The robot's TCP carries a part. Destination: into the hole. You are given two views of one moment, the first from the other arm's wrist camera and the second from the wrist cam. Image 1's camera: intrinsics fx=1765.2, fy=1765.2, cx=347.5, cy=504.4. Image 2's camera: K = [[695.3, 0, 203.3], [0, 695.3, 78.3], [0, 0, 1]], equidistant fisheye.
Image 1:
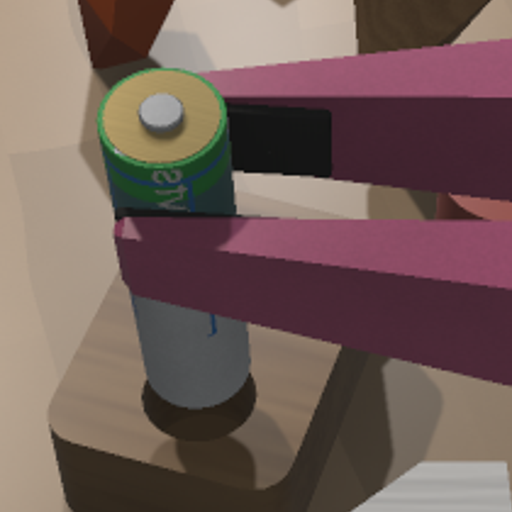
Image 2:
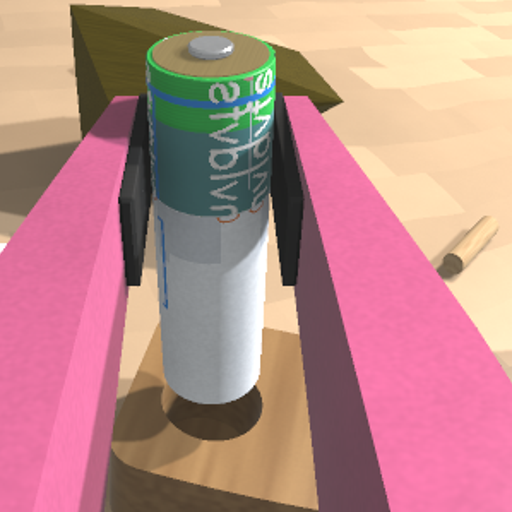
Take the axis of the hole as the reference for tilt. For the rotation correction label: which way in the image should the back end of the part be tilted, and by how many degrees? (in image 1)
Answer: Right, 1.5°
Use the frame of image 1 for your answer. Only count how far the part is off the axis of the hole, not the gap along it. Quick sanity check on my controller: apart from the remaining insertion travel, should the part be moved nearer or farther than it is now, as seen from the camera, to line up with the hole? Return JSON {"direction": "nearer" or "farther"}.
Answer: {"direction": "farther"}
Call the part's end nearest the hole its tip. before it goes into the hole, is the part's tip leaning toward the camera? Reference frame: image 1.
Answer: no
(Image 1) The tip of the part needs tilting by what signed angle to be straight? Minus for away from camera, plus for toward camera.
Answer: +5.9°
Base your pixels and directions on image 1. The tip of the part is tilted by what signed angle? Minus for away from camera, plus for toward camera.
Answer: -5.9°
